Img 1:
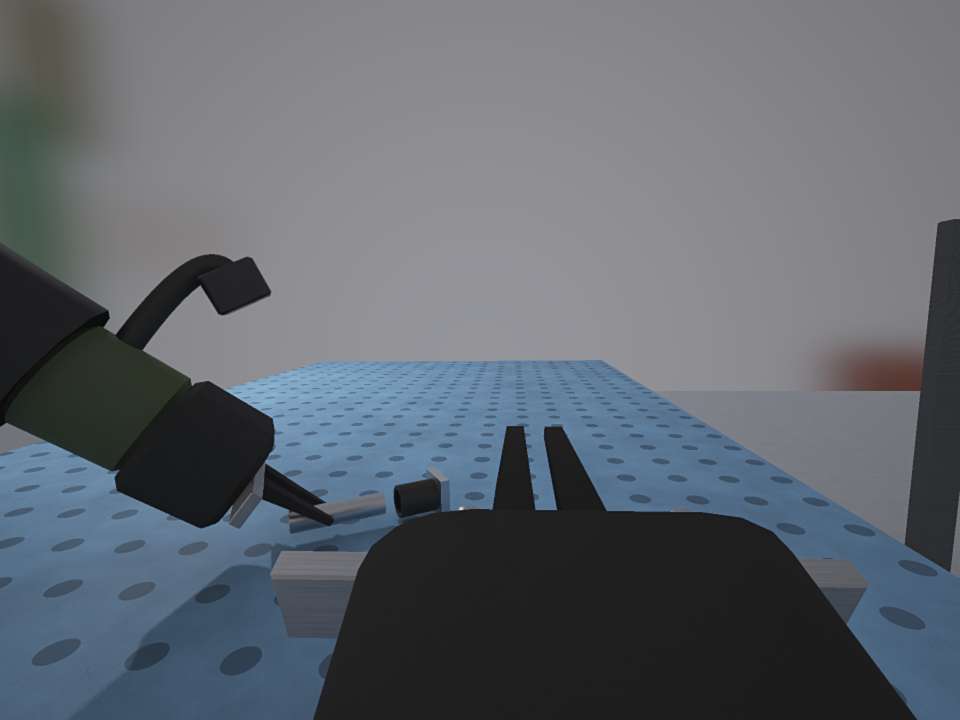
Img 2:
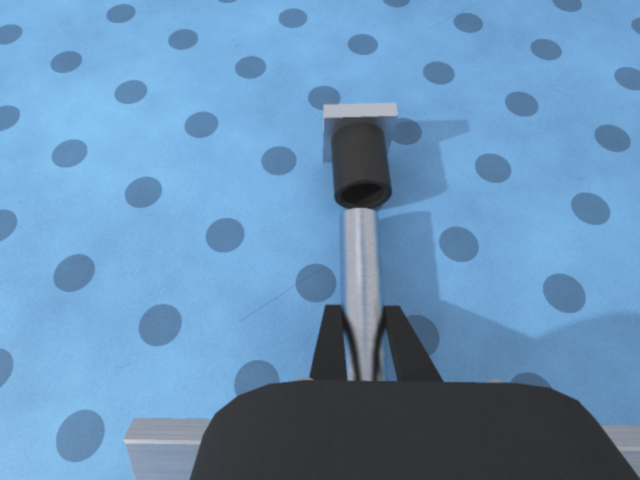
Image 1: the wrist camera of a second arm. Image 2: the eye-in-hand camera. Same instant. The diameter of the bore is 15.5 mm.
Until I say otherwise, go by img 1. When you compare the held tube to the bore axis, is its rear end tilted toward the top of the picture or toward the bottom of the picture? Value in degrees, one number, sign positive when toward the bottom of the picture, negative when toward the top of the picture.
-0.4
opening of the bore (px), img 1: (397, 501)
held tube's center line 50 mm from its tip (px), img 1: (302, 519)
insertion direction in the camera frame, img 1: [0.89, -0.07, 0.45]
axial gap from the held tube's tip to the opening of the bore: 8.8 mm
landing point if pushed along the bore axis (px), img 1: (396, 500)

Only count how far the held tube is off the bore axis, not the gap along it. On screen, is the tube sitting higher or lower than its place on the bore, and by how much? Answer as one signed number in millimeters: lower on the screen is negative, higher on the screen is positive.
+1.0 mm

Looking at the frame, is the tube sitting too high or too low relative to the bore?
Too high
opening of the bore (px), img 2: (363, 196)
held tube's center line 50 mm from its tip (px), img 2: (364, 361)

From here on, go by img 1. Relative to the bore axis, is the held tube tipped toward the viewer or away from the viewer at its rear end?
away
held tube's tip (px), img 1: (383, 503)
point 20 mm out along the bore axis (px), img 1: (367, 508)
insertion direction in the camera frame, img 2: [-0.03, -0.91, 0.42]
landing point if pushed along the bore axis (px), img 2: (356, 196)
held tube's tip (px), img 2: (358, 217)

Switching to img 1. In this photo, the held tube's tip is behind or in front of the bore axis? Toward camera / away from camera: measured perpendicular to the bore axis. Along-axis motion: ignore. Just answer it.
behind

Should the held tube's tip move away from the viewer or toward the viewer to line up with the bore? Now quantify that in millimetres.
toward, 2.1 mm

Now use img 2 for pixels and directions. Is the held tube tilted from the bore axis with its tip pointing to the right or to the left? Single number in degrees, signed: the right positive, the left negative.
2.8

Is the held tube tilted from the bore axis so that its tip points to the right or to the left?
right
